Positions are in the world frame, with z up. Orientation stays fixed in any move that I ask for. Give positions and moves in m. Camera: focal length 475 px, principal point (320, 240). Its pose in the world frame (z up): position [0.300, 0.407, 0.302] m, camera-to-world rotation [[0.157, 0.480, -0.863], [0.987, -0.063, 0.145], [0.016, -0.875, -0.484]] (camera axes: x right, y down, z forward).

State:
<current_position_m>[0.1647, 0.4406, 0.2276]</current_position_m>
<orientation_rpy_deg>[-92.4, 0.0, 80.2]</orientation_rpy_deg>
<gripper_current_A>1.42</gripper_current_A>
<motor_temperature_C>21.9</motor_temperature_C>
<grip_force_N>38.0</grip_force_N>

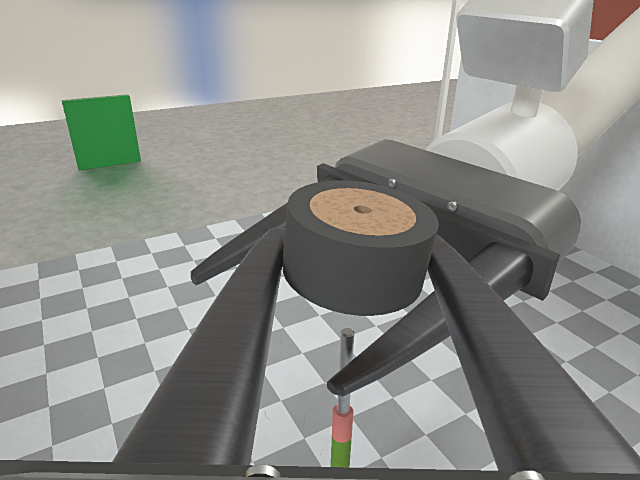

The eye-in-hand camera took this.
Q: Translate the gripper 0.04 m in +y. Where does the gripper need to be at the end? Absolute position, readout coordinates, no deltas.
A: [0.1647, 0.4806, 0.2276]
